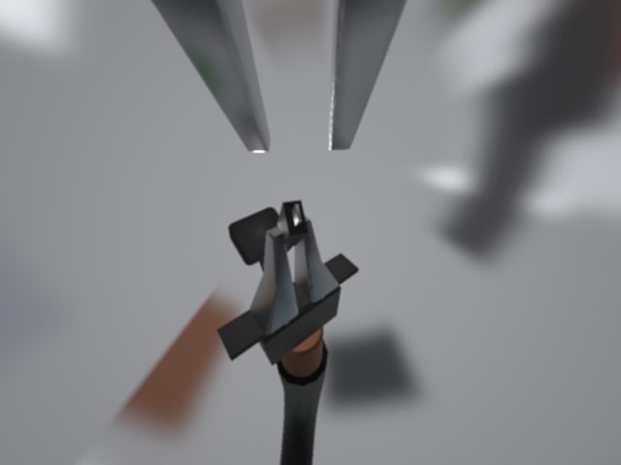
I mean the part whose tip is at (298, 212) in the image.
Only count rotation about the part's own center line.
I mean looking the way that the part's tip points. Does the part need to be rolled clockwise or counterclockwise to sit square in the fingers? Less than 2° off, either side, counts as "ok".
clockwise

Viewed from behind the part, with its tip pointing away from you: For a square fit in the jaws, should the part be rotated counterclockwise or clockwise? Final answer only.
clockwise

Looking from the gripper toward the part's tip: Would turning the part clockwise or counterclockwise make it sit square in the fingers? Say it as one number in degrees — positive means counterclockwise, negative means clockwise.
-18
